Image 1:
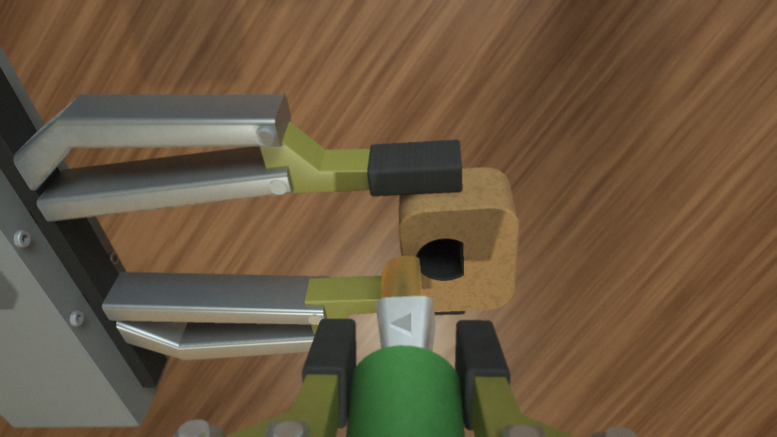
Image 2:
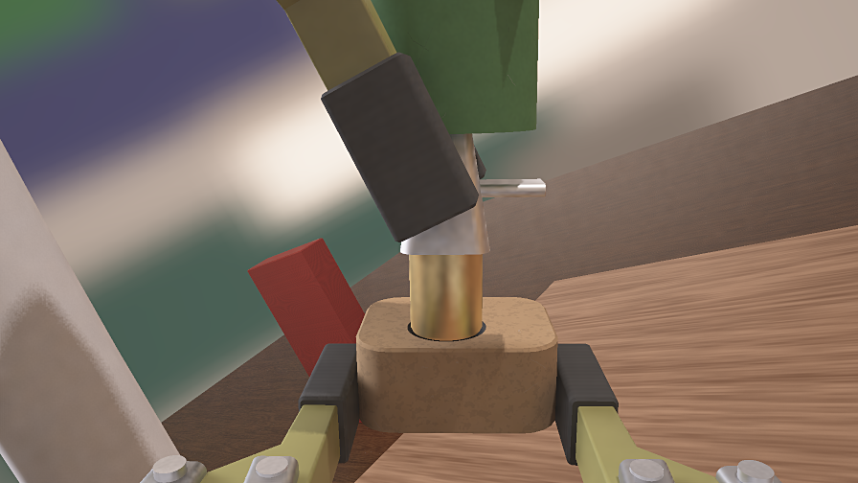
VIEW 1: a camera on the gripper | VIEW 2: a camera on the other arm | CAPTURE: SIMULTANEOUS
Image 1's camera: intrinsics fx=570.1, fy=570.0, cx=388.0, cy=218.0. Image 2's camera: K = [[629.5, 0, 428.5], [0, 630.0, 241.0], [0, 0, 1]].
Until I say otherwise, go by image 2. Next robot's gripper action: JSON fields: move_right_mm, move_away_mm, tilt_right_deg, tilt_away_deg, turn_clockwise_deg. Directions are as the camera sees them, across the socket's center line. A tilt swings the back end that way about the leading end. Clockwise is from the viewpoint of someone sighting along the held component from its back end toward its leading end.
{"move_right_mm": 0.1, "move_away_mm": 10.6, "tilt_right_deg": 0, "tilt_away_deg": 0, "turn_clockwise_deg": 0}
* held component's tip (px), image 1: [406, 272]
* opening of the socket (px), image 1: [444, 260]
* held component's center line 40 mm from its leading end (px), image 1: [405, 402]
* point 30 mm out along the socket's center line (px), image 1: [450, 349]
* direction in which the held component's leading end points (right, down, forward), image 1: [0.03, -0.64, 0.77]
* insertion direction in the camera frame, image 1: [0.03, -0.64, 0.77]
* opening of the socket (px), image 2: [446, 326]
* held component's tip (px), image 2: [446, 327]
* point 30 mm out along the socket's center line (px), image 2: [445, 181]
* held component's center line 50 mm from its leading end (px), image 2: [443, 50]
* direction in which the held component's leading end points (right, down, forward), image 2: [0.02, 0.97, 0.23]
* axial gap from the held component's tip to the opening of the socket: 3.8 mm
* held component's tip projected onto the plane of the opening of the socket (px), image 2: [446, 346]
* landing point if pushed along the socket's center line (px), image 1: [406, 262]
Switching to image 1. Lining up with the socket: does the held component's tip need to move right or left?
right
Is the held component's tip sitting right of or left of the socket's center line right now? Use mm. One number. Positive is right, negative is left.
-10.6
